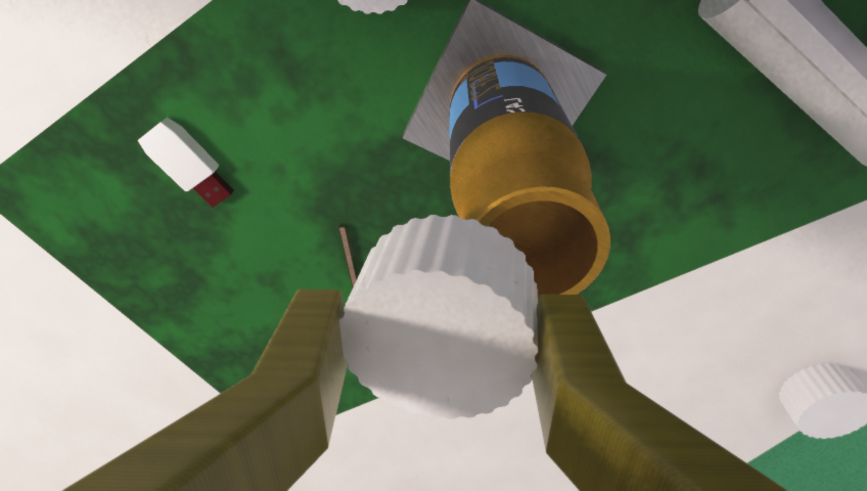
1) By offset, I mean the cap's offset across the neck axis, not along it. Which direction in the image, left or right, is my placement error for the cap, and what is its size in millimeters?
Left, 21.2 mm
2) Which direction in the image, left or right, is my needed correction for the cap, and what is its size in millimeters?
Right, 21.2 mm
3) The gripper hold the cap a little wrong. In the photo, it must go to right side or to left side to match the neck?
Right side
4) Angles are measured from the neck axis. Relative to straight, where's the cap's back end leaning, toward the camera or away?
It's leaning toward the camera.
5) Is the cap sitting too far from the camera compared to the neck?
Yes
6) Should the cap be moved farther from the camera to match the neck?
No
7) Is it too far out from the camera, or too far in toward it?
Too far out from the camera, 3.2 mm.
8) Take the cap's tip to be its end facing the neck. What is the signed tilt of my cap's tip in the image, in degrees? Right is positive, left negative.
7°
